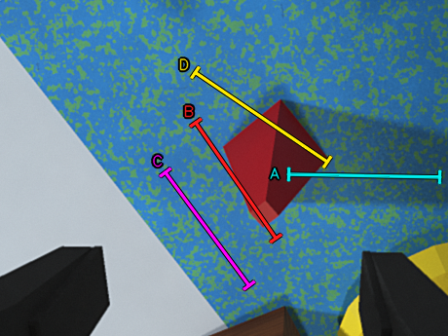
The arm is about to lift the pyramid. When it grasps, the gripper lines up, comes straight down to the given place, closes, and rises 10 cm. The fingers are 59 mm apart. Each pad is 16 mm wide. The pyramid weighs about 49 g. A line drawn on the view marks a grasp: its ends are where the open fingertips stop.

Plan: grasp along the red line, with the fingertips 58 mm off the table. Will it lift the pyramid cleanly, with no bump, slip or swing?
Yes
